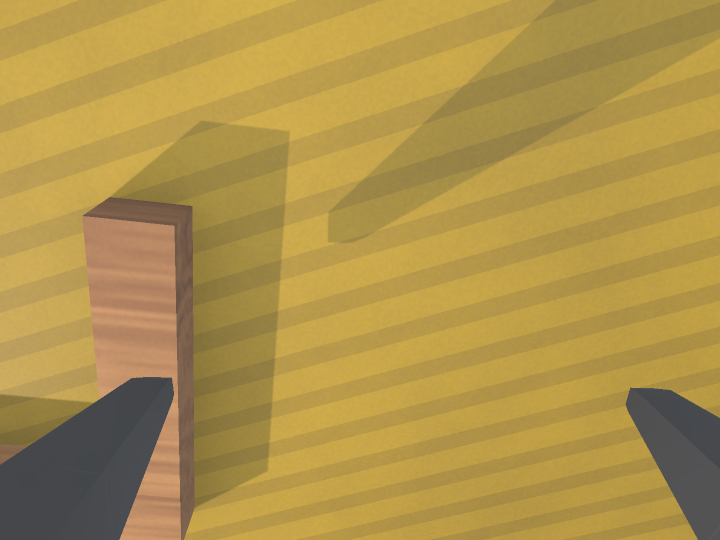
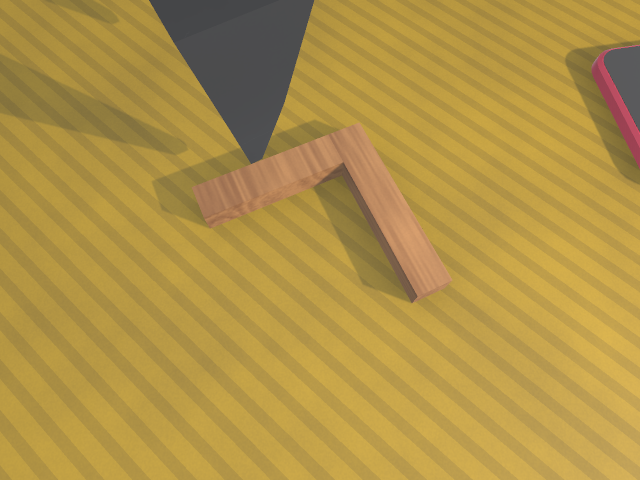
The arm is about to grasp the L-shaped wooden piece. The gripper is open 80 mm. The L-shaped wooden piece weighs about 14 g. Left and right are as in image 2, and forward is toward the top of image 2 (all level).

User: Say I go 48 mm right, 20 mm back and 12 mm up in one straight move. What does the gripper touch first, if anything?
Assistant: Nothing
